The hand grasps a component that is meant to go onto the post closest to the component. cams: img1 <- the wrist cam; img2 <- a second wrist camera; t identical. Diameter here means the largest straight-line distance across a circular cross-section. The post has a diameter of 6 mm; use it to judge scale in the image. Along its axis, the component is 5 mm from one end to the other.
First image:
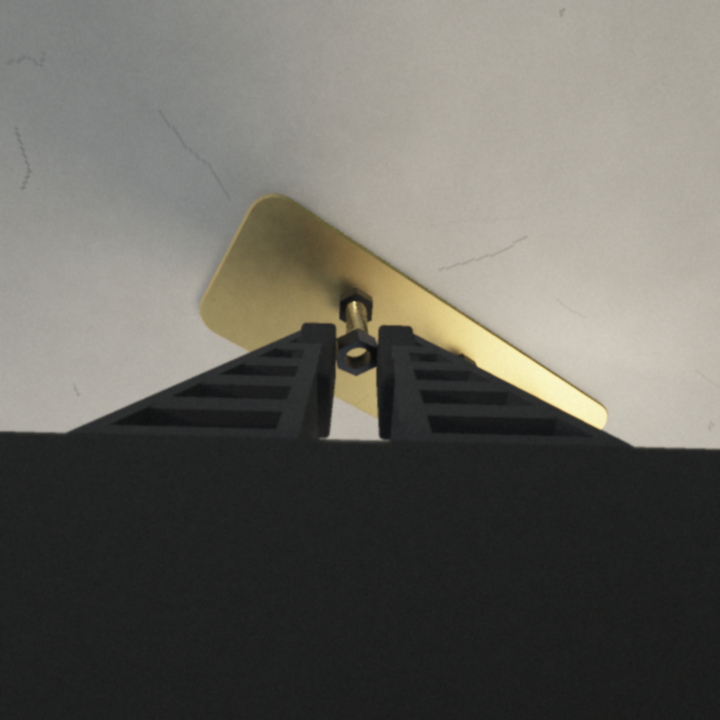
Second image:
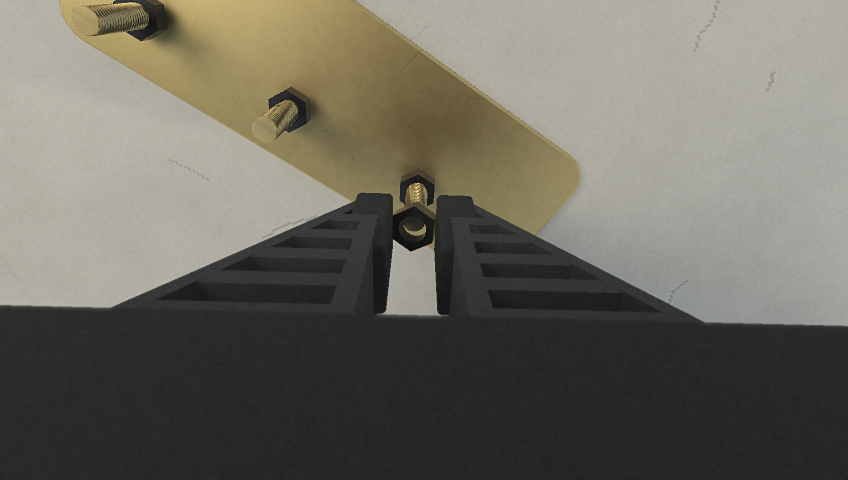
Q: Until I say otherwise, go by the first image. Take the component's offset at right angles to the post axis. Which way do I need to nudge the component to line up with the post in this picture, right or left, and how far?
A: Right, 1 mm

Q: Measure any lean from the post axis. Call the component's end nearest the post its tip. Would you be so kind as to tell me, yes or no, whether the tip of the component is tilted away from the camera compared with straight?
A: No

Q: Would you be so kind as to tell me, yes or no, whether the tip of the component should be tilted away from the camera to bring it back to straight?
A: Yes

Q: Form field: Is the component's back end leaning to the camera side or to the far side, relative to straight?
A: The back end leans 10° to the far side.

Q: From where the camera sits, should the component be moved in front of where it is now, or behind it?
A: in front

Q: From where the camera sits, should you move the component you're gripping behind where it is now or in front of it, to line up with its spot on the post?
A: In front

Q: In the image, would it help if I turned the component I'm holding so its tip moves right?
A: Yes

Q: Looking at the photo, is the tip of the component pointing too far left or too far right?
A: It's pointing too far left.
